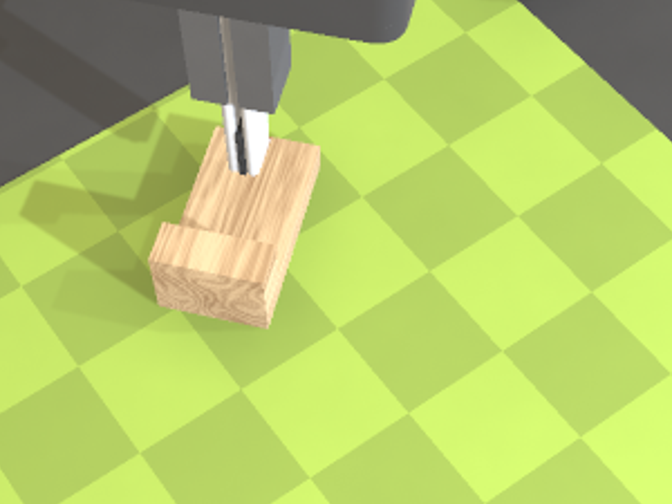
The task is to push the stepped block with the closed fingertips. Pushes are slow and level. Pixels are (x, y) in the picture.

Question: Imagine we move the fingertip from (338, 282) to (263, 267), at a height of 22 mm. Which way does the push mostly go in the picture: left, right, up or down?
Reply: left

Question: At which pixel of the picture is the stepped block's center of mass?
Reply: (234, 235)

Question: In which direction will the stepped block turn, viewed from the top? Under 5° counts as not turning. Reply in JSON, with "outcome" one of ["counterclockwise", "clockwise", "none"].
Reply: {"outcome": "clockwise"}
